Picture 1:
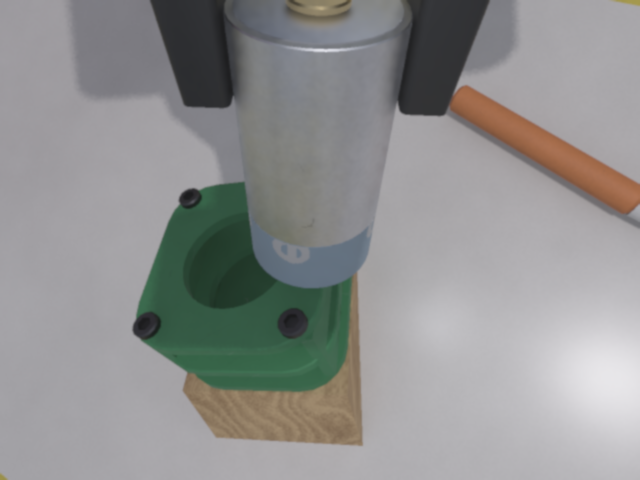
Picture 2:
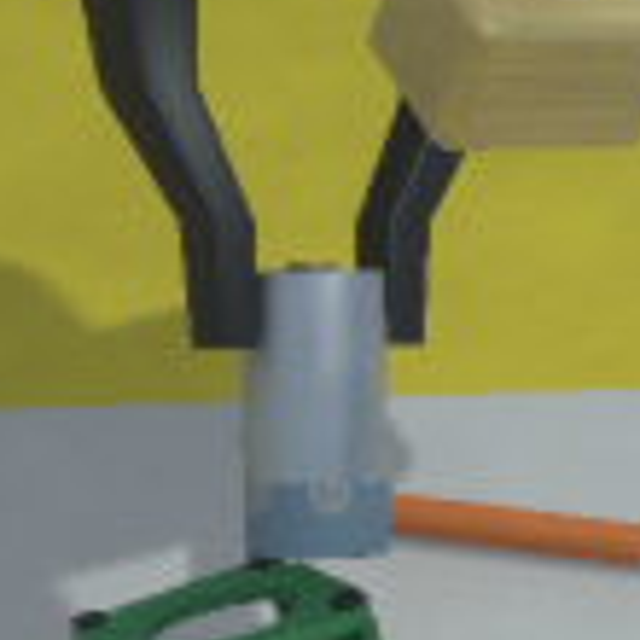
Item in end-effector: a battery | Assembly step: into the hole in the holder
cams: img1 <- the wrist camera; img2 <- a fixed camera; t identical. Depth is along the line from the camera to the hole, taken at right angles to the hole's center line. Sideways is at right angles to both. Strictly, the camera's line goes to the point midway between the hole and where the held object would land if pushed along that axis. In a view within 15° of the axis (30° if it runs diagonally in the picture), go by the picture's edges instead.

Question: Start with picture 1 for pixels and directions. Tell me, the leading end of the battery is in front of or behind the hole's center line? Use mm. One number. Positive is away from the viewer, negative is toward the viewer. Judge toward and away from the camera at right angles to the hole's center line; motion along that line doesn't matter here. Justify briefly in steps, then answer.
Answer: Picture 1: tip at (311, 241), hole at (235, 257)
Picture 2: tip at (318, 554), hole at (221, 615)
Let g be the gap along the axis, d the offset away from picture 1's camera, and s the offset to the right in picture 1
s ≈ 17.0 mm
In picture 1 it looks -6.9 mm out along the axis: 0.67 g + 0.74 d - 0.09 s = -6.9
In picture 2 it looks 6.5 mm out along the axis: 0.96 g + 0.18 d + 0.23 s = 6.5
Solving: g = 4.9 mm, d = -11.7 mm
Answer: -11.7

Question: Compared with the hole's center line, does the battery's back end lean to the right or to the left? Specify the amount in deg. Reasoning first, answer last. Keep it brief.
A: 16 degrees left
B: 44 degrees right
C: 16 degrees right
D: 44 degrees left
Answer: Tip at (311, 241)
30 mm back along its center line: (314, 127)
If it were straight, that would be at (265, 141)
The difference has a component of 48.9 px to the right
At about 5.78 px/mm, that's 48.9 / 5.78 = 8.5 mm
Its back end leans asin(8.5 / 30) = 16° that way, so its tip points to the left
Answer: C

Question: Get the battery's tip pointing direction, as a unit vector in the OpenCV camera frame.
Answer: [-0.04, 0.65, 0.76]

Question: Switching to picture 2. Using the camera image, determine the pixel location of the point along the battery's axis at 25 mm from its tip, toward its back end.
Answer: (314, 414)

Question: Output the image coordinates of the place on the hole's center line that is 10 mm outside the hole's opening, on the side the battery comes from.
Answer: (207, 563)

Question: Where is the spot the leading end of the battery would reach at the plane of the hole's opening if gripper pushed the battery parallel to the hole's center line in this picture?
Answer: (324, 579)

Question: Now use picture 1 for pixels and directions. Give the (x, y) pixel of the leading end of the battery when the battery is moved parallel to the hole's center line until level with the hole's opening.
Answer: (316, 252)

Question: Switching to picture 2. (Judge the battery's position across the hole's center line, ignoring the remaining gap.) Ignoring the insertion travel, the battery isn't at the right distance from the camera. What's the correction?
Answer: Bring it closer to the camera.

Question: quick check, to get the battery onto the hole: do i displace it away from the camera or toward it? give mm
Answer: toward the camera, 6.7 mm
